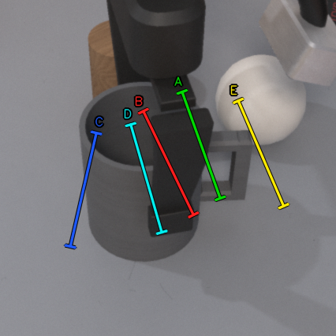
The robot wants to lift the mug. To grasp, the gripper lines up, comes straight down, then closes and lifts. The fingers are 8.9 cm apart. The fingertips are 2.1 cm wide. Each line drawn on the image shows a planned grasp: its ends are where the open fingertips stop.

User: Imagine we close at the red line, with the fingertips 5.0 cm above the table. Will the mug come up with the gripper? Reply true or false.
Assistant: true
